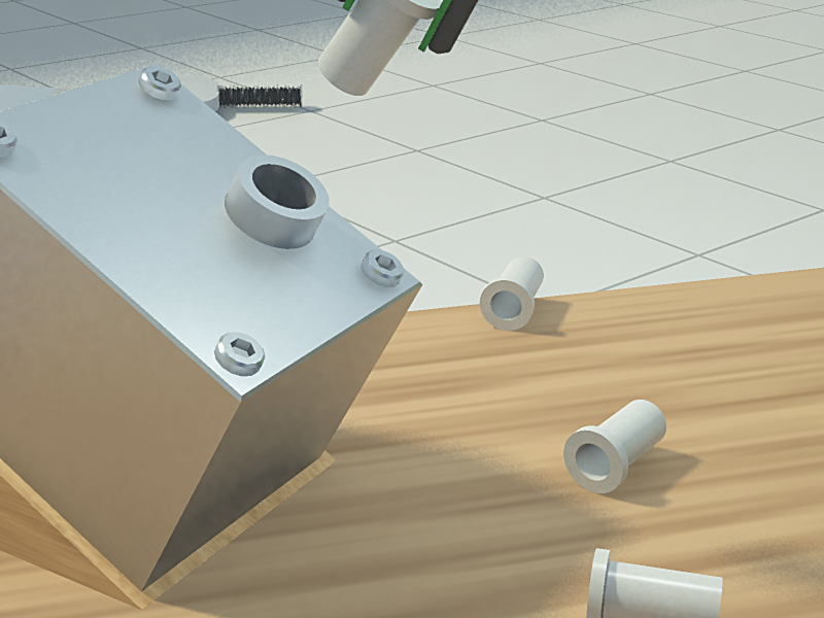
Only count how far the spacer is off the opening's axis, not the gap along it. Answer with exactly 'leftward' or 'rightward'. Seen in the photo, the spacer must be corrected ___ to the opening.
leftward
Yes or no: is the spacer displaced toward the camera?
No
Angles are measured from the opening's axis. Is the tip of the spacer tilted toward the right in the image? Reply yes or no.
no
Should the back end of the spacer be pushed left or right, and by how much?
Left, 8°
